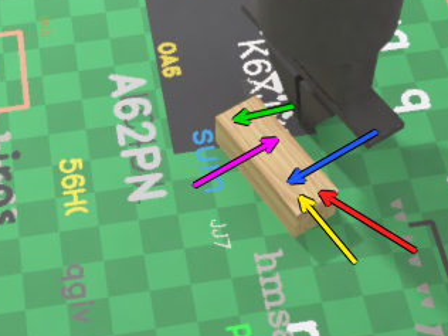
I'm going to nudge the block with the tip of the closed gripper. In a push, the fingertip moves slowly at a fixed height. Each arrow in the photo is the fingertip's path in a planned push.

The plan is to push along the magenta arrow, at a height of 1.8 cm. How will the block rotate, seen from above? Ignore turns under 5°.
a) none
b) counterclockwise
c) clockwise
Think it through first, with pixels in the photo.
The push goes from (195, 185) to (275, 140).
In the photo, it goes mostly right.
The center of mass is at (274, 165). Projected to the push's height, it's at (275, 159).
The push's line passes above the center of mass.
Pushing right, above the center of mass, turns it clockwise.
Answer: c
